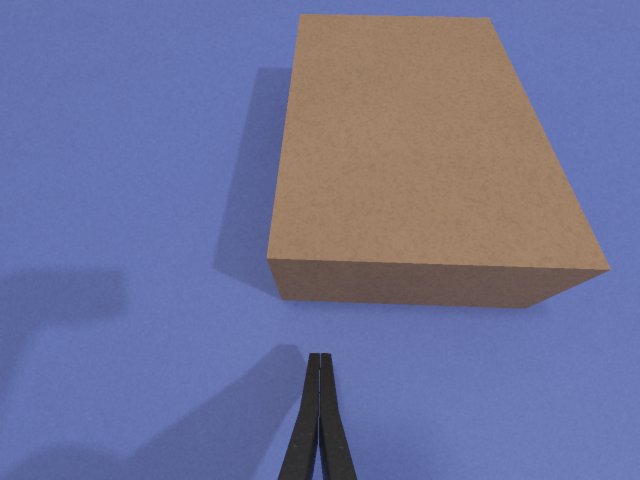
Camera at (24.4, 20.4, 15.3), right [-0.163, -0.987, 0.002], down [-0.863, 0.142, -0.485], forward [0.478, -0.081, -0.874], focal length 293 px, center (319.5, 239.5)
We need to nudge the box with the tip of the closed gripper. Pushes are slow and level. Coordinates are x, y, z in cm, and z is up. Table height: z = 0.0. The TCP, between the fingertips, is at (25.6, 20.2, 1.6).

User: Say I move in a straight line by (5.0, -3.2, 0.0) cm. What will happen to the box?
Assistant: It slides along with almost no turn.

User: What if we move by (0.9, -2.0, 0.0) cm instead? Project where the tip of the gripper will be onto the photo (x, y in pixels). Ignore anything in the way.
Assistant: (360, 340)

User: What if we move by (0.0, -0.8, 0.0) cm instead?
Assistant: (337, 365)
